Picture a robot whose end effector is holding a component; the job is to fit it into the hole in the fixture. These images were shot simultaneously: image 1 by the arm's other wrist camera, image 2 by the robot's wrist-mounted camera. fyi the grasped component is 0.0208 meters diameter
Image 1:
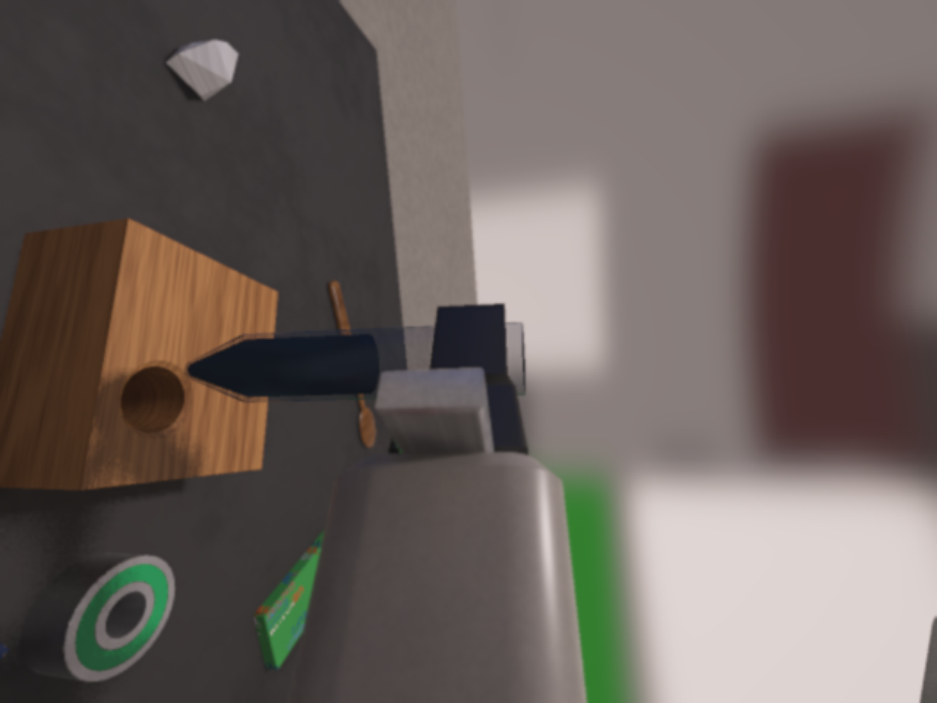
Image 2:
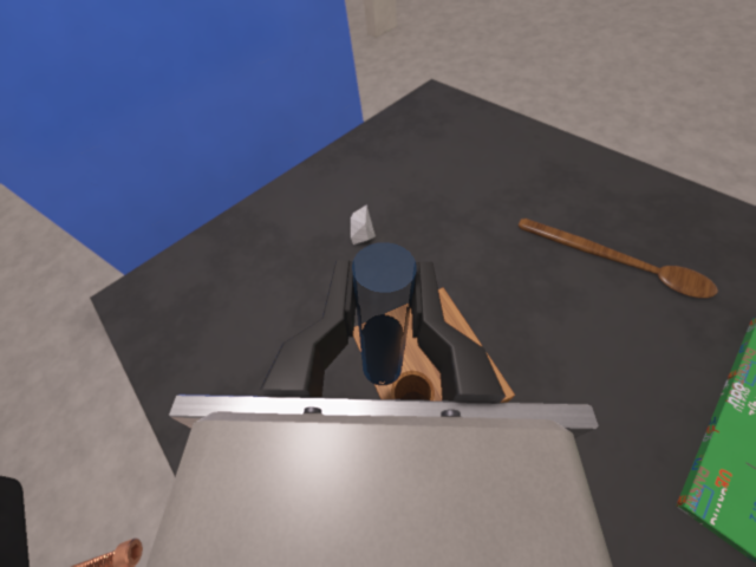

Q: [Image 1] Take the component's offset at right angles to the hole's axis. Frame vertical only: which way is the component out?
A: Toward the top
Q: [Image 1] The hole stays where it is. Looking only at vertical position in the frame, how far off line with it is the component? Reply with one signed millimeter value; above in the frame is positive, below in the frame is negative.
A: +9.1 mm
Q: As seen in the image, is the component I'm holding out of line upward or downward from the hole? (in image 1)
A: upward
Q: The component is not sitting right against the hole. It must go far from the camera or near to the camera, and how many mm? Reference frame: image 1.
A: Far from the camera, by 13.9 mm.
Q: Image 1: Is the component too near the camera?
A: Yes
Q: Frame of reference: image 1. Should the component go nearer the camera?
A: No
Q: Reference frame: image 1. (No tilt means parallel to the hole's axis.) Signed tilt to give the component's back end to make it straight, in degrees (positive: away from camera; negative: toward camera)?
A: -7°
